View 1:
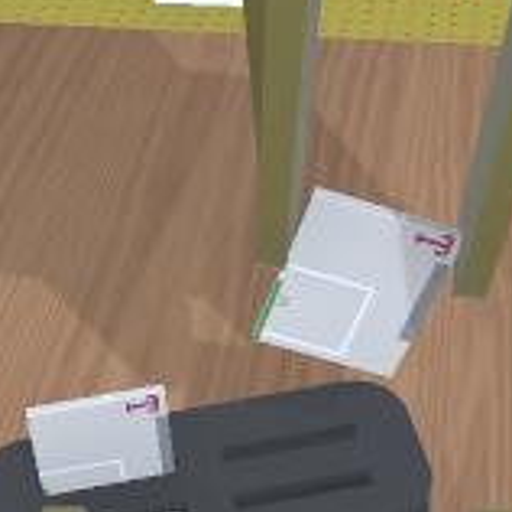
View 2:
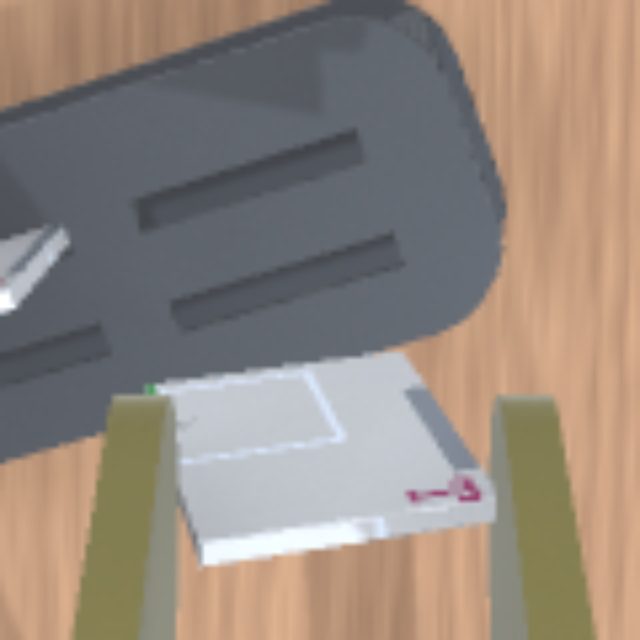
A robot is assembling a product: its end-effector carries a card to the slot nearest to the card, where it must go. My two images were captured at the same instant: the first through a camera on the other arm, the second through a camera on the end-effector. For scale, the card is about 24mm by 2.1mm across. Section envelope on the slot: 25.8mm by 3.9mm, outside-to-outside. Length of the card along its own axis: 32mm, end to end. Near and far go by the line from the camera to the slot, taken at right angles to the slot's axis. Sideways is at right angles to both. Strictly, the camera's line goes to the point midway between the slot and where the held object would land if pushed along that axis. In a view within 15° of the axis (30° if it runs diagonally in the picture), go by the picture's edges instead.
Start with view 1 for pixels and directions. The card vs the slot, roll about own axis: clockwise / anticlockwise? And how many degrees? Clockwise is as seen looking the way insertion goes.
clockwise, 17°

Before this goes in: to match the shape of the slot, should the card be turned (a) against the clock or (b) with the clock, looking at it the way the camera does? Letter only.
a

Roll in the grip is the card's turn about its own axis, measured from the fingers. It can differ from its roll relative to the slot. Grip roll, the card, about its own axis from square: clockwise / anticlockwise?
anticlockwise

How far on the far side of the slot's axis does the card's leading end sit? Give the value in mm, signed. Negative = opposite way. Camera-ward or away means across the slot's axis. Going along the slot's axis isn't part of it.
1

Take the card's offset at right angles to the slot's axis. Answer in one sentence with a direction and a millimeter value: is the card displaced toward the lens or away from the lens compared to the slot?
It is displaced 1 mm away from the lens.

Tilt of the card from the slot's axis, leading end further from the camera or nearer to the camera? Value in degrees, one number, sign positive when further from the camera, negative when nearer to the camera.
4

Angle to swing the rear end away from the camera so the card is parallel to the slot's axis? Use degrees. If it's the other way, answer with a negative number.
4

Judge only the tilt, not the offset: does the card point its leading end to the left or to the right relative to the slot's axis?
left

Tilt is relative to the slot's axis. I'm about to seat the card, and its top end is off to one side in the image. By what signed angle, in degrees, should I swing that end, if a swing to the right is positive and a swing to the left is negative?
-19°

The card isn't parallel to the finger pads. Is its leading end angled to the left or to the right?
left

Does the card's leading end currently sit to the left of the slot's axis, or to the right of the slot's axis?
right

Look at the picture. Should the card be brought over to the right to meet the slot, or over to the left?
left
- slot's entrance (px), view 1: [303, 489]
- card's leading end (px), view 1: [322, 354]
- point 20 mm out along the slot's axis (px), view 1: [300, 408]
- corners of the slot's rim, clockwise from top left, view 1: [231, 494], [370, 468], [376, 483], [235, 510]
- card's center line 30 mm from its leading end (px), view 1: [385, 222]
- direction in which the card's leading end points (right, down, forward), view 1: [-0.29, 0.69, 0.66]
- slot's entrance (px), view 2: [285, 284]
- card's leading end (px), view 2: [275, 377]
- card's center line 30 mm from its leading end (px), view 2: [347, 521]
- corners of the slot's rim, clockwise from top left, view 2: [168, 301], [393, 232], [405, 266], [180, 334]
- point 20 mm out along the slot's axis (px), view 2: [254, 349]
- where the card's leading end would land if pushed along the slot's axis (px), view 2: [321, 271]
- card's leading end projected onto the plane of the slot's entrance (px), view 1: [325, 484]
